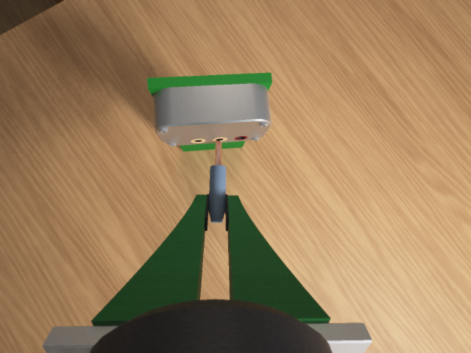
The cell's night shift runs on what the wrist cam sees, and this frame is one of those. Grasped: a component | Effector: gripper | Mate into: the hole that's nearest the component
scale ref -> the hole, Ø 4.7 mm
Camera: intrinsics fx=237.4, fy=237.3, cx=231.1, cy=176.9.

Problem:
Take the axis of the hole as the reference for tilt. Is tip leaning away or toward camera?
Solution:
away

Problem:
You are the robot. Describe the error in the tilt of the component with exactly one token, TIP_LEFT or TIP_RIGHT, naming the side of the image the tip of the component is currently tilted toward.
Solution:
TIP_RIGHT

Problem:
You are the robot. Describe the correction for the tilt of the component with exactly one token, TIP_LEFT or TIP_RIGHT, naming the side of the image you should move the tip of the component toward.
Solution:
TIP_LEFT

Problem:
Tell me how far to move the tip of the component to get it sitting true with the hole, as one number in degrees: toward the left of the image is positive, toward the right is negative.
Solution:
6°
